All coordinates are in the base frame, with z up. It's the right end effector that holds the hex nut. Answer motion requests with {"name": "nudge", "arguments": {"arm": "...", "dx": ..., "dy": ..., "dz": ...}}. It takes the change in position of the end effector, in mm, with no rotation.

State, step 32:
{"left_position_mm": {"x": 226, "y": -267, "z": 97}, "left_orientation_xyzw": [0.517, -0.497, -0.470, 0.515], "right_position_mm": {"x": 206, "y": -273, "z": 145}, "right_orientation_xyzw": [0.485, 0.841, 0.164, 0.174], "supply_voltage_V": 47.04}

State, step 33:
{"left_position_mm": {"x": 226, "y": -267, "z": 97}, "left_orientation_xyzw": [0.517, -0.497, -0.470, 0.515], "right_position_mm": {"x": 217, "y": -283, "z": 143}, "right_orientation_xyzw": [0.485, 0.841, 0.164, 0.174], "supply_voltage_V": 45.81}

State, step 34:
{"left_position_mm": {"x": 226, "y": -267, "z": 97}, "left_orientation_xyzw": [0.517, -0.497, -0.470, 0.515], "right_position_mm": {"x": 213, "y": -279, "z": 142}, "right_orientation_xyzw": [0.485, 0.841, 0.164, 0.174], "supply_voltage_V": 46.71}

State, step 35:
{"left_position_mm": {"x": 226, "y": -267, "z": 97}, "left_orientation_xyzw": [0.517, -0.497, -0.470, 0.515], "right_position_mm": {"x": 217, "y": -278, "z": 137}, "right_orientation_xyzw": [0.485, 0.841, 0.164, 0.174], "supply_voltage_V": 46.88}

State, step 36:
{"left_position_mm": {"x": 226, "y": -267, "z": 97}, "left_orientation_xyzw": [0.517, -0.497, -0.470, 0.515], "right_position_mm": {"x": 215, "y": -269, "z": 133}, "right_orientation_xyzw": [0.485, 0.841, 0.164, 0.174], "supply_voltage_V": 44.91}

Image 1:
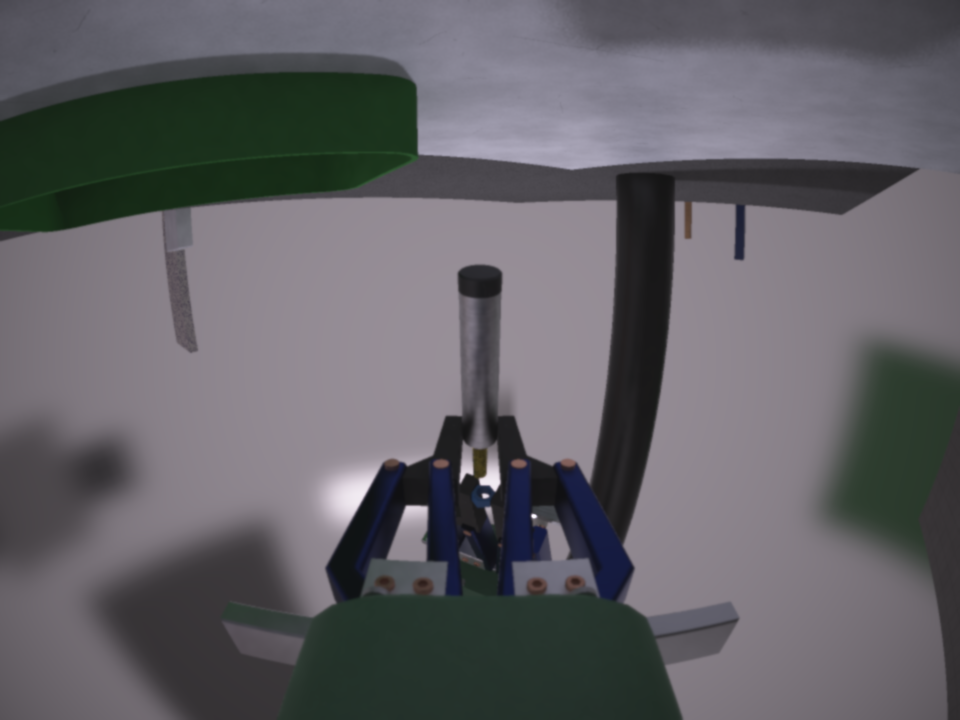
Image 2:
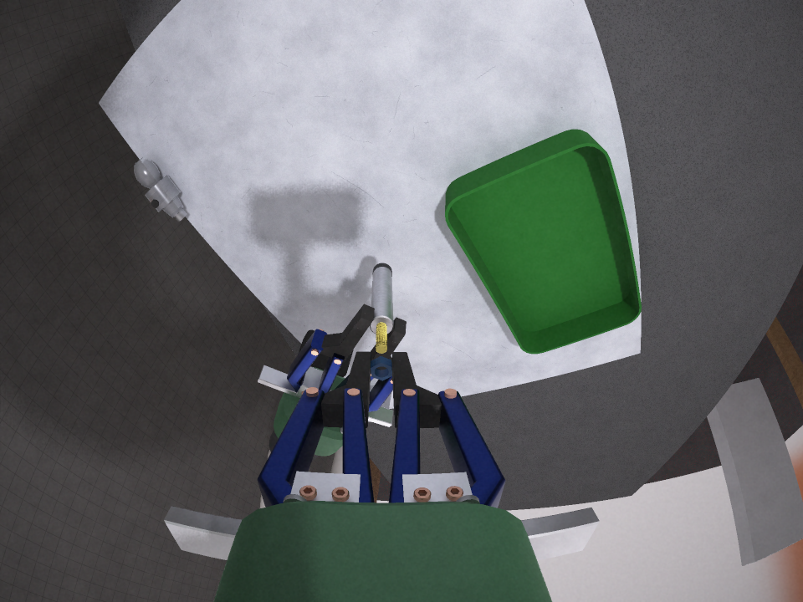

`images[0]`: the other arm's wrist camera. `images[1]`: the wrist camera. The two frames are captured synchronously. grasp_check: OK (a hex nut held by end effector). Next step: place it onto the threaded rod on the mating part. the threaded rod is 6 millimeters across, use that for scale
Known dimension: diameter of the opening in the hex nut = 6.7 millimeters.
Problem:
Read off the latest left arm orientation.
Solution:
[0.517, -0.497, -0.470, 0.515]
